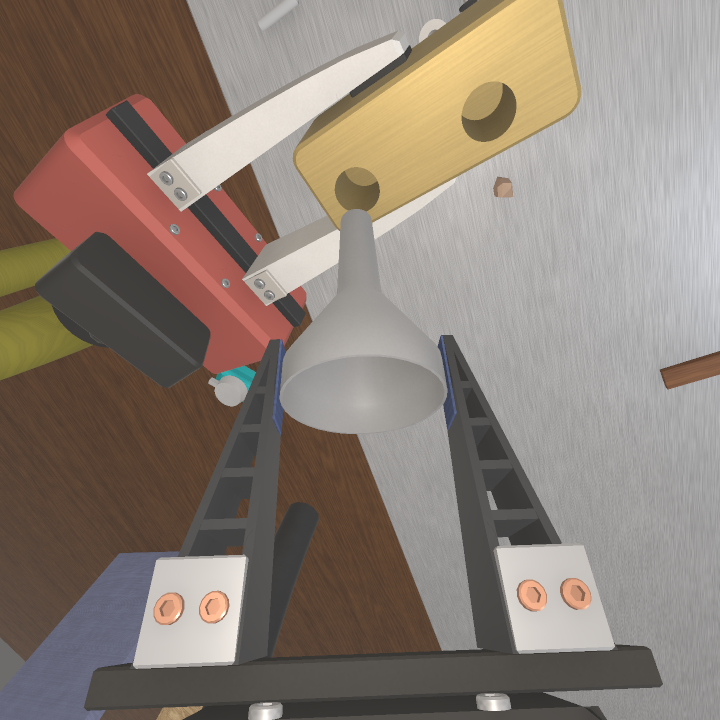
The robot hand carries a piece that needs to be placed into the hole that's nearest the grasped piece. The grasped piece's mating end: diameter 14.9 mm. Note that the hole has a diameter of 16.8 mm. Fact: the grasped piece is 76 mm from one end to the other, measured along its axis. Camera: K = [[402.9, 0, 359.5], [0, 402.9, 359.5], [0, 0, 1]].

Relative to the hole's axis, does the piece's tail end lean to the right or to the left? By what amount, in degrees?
10° right
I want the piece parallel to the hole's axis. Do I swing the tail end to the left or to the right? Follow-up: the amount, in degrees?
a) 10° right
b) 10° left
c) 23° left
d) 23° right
b
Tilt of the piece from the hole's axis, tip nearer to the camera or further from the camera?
Nearer
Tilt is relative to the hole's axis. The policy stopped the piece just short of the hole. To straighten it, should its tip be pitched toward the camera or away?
Its tip should be pitched away from the camera.
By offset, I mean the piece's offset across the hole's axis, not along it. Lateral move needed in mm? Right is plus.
-2.4 mm
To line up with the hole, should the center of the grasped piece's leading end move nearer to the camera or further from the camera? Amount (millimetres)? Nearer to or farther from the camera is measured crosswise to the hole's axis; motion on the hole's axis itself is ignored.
10.1 mm nearer
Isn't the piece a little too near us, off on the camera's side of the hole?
No
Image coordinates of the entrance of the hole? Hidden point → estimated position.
(357, 190)
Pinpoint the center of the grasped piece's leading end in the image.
(356, 222)
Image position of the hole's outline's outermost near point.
(362, 168)
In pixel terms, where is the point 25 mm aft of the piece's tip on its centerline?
(358, 268)
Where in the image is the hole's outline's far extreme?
(352, 212)
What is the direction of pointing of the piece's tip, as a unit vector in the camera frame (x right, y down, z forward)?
[-0.03, -0.83, 0.55]
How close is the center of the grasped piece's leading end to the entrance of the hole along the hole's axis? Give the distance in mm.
3.7 mm
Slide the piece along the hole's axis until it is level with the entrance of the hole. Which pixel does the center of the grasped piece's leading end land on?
(357, 218)
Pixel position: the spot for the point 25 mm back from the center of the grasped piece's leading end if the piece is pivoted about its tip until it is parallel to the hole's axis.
(348, 255)
